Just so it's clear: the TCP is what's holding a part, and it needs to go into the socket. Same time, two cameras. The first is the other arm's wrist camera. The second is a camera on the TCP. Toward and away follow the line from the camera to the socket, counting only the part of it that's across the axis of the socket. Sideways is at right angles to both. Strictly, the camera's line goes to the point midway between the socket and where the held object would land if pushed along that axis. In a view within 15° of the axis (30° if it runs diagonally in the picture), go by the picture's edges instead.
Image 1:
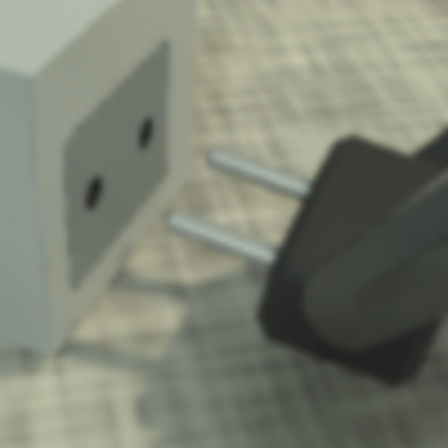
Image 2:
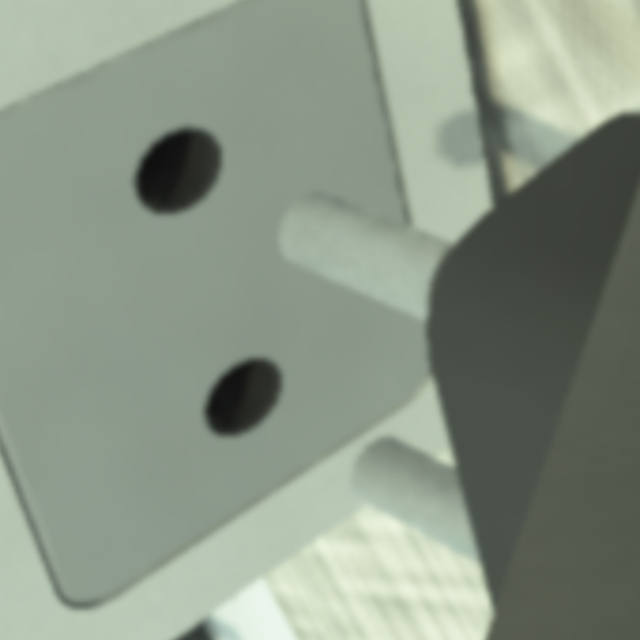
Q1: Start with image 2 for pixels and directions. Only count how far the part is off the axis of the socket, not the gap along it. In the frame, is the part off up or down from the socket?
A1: up
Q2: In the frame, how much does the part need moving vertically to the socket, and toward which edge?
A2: 1.9 mm, toward the bottom edge
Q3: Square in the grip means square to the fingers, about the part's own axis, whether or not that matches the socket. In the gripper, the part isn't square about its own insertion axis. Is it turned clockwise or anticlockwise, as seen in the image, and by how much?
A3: anticlockwise, 12°
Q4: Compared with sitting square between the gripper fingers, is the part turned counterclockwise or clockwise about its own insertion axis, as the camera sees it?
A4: Counterclockwise
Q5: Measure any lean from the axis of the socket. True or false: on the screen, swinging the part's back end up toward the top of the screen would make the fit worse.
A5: True
